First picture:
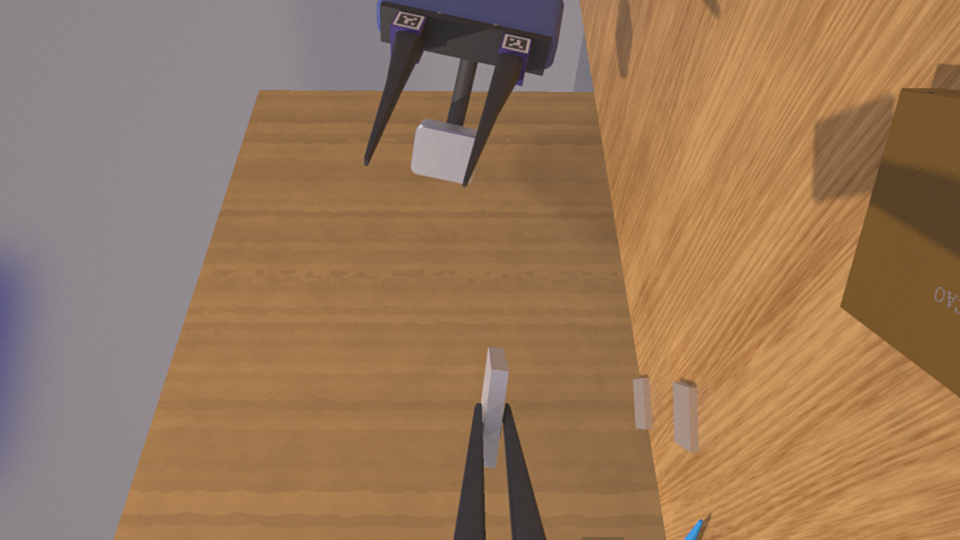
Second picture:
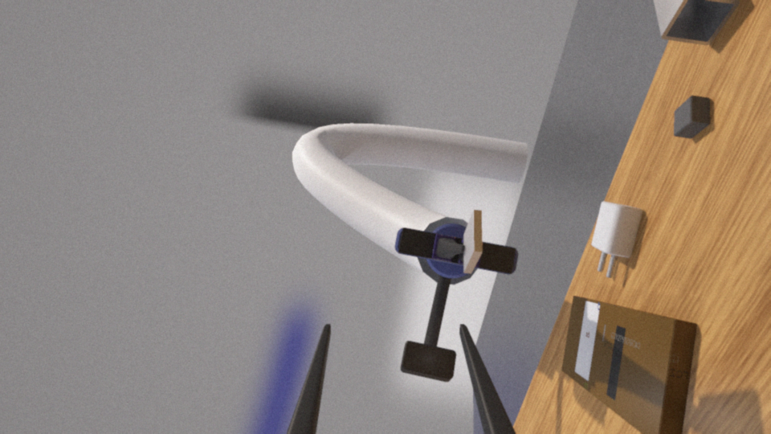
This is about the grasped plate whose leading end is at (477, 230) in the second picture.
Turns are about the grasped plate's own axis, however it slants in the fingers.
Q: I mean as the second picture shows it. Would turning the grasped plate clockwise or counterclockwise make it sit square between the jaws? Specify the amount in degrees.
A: Clockwise, 7°

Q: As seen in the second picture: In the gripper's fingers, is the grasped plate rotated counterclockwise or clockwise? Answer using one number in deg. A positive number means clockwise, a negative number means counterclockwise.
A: -7

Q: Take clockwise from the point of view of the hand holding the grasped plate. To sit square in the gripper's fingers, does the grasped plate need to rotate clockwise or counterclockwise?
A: Counterclockwise
